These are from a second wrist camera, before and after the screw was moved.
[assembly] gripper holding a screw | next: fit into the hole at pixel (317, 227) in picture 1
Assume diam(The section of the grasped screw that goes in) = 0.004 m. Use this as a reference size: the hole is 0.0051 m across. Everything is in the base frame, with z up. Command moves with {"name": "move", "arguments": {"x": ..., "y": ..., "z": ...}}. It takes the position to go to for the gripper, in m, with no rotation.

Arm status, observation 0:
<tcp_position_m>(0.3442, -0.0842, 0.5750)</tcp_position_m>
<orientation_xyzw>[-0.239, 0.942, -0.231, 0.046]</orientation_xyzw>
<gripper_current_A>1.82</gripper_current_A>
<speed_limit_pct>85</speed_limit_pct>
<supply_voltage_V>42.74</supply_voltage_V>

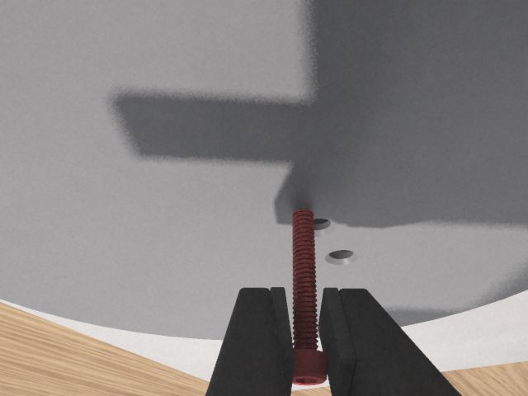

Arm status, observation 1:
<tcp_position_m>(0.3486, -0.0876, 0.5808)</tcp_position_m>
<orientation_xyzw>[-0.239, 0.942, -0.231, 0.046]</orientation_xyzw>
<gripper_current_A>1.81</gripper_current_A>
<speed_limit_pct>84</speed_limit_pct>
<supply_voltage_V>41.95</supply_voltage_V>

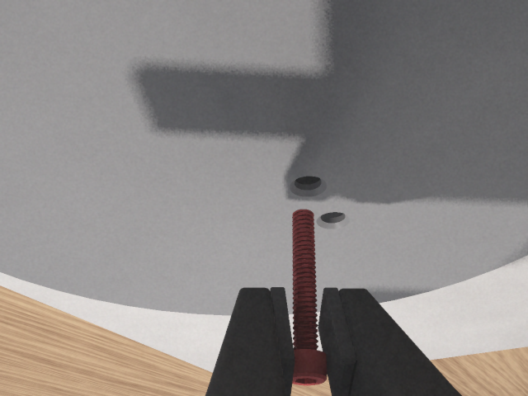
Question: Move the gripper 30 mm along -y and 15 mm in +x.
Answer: {"name": "move", "arguments": {"x": 0.3636, "y": -0.1176, "z": 0.5808}}
